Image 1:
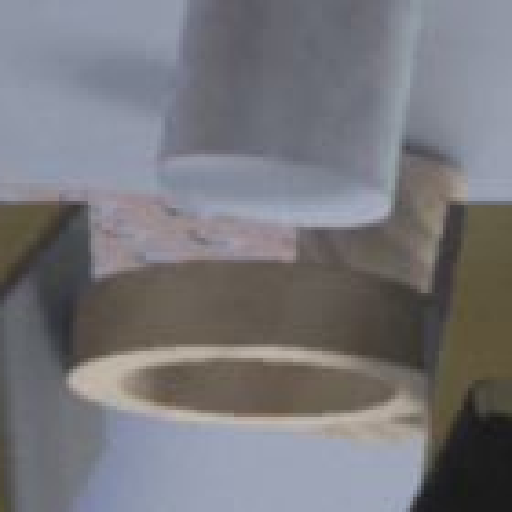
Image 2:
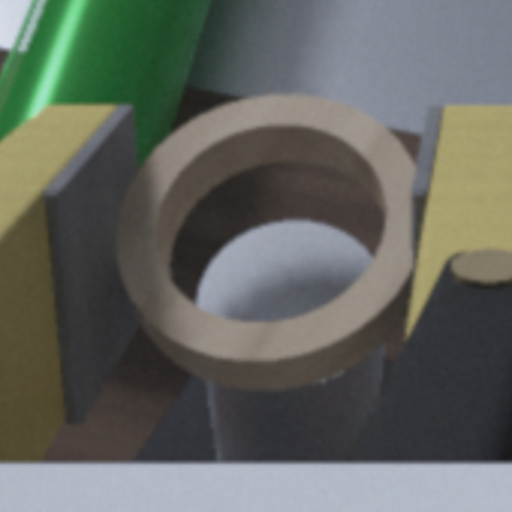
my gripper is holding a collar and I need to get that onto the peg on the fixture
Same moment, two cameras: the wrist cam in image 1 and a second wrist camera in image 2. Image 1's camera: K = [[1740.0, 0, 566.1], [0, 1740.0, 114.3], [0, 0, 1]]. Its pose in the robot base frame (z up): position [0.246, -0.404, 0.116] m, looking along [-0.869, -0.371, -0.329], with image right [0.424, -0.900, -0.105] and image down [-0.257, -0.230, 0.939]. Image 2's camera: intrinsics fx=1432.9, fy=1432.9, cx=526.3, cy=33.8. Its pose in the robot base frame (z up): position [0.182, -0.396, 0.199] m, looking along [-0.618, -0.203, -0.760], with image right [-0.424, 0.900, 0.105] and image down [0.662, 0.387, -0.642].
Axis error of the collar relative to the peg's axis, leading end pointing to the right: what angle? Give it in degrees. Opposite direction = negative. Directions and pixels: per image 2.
+6
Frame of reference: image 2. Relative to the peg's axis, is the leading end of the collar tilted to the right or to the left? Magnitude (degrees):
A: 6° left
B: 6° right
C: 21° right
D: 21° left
B
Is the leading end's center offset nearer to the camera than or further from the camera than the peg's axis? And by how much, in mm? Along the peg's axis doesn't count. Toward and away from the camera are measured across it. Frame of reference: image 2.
Nearer, 0.2 mm
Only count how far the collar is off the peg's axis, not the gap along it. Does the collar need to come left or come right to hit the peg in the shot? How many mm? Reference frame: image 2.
Right, 0.8 mm
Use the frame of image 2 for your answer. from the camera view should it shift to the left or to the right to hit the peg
to the right
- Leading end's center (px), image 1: [264, 309]
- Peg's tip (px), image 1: [273, 193]
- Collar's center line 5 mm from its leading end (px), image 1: [260, 379]
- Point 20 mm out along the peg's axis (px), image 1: [226, 472]
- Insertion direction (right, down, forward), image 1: [0.10, -0.94, 0.33]
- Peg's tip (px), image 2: [292, 300]
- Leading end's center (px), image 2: [281, 253]
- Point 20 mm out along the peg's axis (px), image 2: [287, 175]
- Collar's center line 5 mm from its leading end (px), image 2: [273, 223]
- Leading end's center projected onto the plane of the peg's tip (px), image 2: [283, 302]
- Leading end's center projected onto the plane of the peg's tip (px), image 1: [283, 193]
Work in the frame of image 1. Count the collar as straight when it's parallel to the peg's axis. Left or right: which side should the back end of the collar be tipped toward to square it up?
Left
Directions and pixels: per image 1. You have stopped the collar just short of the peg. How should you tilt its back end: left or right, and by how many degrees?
Left, 6°
